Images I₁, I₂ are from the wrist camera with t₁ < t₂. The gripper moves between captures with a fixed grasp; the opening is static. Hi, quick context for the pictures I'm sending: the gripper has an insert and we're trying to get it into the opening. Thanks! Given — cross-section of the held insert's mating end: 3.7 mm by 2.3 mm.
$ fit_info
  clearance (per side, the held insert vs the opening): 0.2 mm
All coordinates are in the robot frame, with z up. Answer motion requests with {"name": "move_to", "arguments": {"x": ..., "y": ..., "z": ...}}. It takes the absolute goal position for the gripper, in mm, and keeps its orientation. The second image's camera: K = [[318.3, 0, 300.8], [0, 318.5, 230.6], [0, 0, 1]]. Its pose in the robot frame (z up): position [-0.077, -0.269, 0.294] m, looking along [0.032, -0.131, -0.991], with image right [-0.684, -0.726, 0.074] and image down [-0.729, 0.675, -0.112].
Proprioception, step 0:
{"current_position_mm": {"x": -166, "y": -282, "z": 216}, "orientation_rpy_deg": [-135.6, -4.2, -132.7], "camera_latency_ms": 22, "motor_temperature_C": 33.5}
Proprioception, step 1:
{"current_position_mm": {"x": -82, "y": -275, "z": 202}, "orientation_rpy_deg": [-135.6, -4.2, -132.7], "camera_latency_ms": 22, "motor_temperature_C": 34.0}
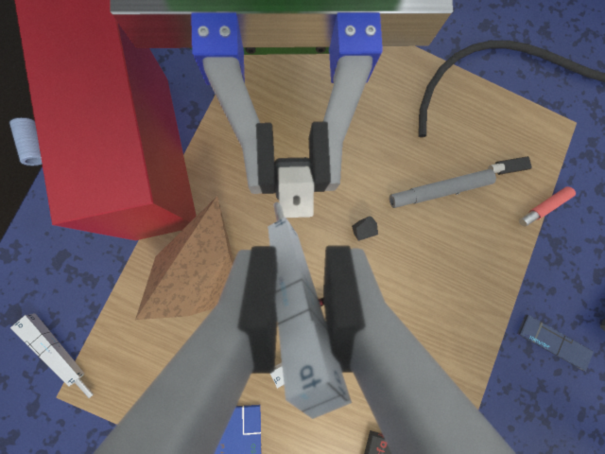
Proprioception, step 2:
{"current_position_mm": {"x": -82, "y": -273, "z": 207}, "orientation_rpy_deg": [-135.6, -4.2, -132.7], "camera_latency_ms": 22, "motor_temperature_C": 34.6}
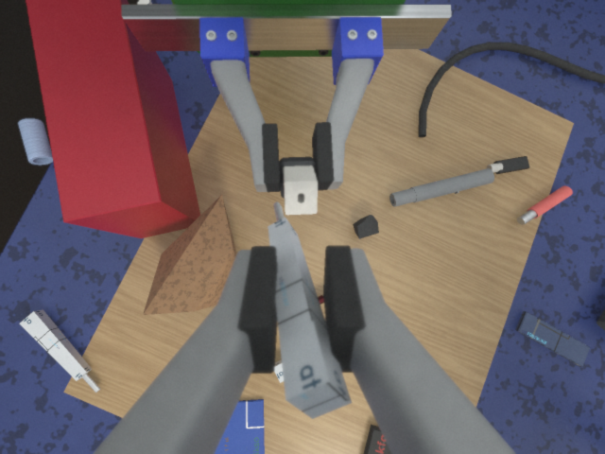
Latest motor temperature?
34.6 C

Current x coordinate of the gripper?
-82 mm

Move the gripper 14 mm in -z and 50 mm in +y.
{"name": "move_to", "arguments": {"x": -82, "y": -223, "z": 193}}
